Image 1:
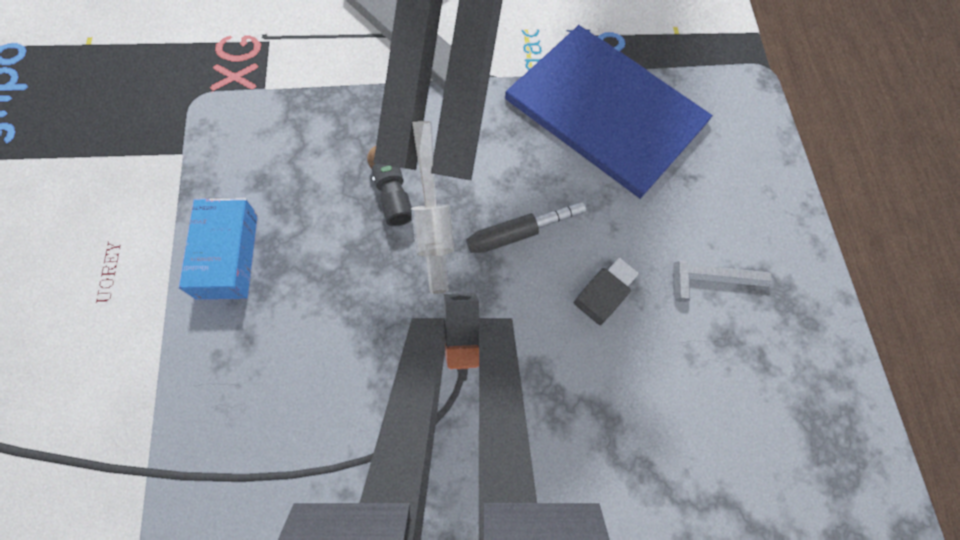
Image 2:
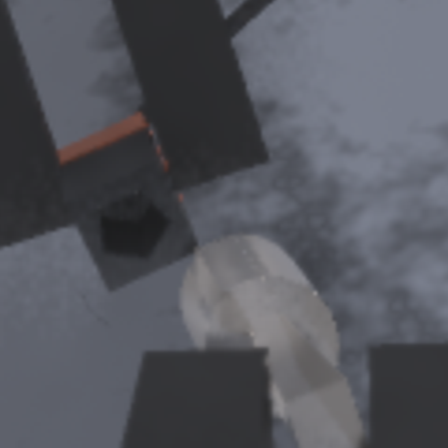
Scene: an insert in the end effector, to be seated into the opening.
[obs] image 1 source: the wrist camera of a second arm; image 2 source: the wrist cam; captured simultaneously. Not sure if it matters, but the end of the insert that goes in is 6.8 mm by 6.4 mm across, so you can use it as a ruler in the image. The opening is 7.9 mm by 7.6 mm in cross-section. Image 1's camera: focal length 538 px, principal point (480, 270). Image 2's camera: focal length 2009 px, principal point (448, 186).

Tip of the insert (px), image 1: (439, 291)
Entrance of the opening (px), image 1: (460, 297)
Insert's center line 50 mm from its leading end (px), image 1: (425, 148)
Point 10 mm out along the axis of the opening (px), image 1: (460, 268)
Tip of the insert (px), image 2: (221, 264)
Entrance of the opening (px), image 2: (132, 227)
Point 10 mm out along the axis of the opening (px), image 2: (139, 253)
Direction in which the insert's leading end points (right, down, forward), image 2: [-0.27, -0.23, 0.93]
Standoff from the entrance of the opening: 0.3 mm
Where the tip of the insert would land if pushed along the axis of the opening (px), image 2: (221, 263)
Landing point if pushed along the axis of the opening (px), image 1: (439, 292)

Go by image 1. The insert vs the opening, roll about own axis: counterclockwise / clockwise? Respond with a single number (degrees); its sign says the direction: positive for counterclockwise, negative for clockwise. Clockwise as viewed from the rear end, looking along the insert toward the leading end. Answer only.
-5

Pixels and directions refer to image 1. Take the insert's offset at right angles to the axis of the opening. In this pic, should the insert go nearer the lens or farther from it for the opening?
Nearer
